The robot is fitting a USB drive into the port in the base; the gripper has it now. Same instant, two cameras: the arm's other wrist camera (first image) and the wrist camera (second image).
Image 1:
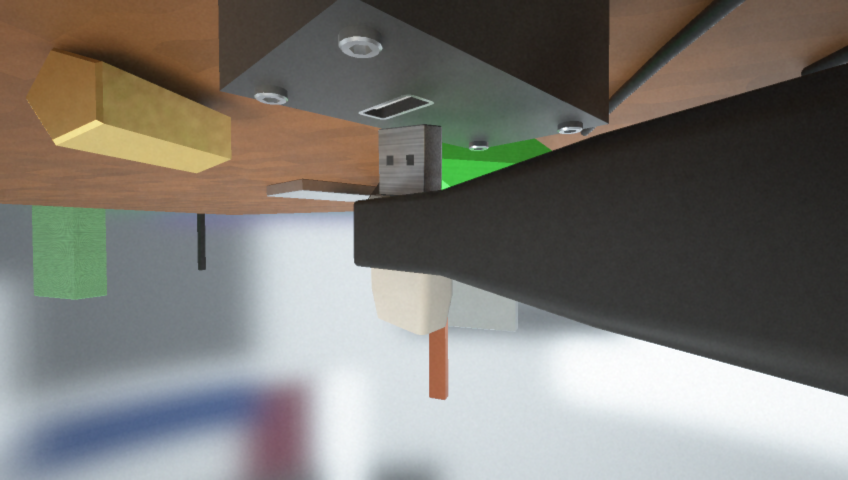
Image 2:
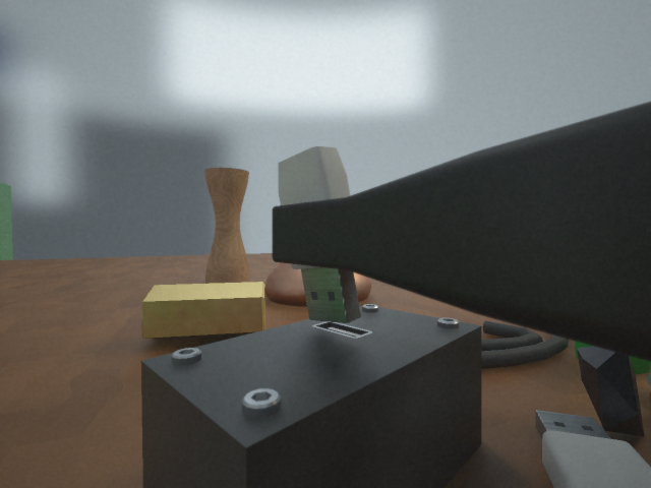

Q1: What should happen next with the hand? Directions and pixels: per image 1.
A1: Tilt the USB drive's rear end 9.3 deg nearer to the camera, pivoting on its leading end. Move the USB drive 2.4 mm to the left and 1.4 mm nearer to the camera. Then guide it straight in.

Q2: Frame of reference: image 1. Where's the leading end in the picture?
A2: (408,127)

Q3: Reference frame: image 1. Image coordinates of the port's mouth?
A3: (394,108)

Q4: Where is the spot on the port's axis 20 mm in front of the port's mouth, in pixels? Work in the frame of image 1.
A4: (395,224)

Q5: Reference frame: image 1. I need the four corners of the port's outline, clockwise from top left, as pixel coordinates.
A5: (361,112), (408,95), (430,102), (383,118)

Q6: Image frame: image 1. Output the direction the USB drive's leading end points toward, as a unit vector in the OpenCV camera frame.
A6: [0.00, -0.98, -0.18]

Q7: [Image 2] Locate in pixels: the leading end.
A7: (334,318)

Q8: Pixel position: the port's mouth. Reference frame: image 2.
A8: (341,329)

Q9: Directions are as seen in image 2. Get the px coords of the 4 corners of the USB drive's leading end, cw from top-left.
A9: (308,320), (323,314), (361,317), (347,324)

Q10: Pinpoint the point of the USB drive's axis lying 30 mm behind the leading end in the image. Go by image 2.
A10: (311,183)

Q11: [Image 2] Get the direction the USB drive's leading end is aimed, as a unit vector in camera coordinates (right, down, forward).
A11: [0.17, 0.99, 0.02]

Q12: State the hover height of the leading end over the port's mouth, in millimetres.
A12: 2.9 mm

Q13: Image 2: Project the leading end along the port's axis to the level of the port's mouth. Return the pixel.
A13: (334,332)

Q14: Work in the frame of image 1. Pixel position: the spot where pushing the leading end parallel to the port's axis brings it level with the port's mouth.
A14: (408,110)

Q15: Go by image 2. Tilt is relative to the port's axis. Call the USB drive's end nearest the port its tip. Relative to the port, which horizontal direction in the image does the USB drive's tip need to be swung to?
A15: Left

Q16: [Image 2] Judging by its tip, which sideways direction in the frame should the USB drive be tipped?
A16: Left
